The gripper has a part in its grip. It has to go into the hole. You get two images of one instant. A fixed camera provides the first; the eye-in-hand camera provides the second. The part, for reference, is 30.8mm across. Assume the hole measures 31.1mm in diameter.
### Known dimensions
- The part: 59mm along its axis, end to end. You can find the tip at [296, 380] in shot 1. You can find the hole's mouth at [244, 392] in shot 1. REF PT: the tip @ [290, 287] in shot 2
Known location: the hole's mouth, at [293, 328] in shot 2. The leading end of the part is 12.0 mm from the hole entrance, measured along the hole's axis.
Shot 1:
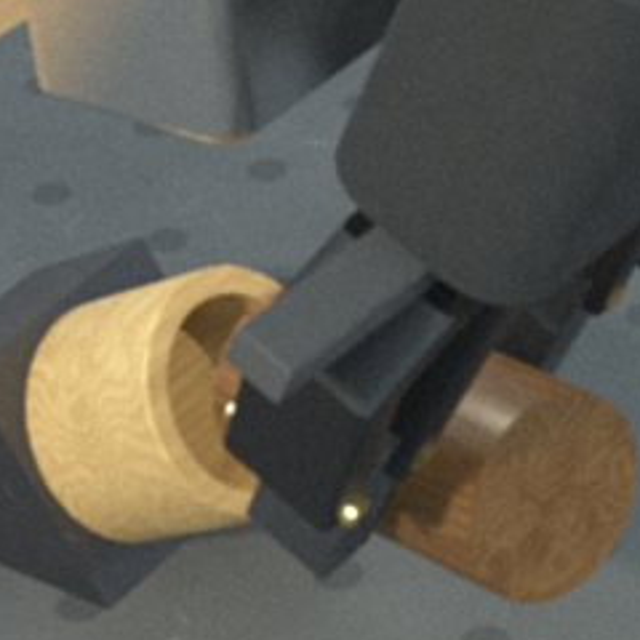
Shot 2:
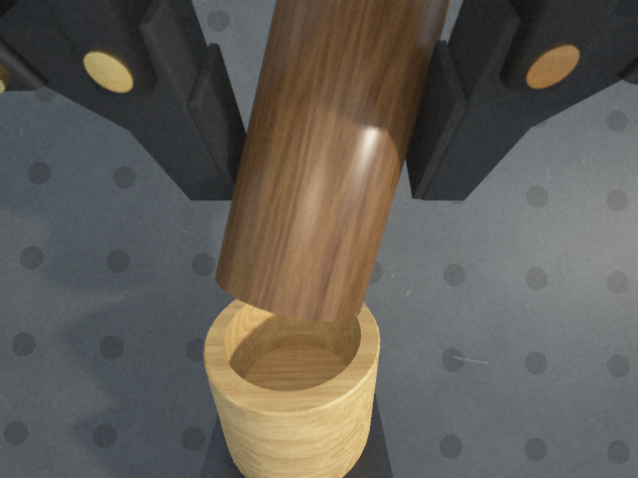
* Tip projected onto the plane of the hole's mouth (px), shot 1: [244, 392]
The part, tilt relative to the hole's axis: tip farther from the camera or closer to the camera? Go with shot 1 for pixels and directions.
Farther
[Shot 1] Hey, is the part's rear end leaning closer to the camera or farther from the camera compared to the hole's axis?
Closer
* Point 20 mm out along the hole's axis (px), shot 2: [288, 254]
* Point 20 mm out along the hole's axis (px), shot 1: [331, 371]
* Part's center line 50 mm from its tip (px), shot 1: [510, 478]
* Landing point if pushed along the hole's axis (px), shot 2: [293, 328]
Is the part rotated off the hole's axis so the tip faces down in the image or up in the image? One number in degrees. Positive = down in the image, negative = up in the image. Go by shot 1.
-24
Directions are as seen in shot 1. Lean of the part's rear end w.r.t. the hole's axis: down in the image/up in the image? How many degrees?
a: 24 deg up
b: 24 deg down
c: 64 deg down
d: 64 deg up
b
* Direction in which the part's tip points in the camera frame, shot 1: [-0.63, -0.37, 0.69]
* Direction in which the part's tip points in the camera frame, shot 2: [-0.25, 0.96, 0.12]
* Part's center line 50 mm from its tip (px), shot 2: [353, 41]
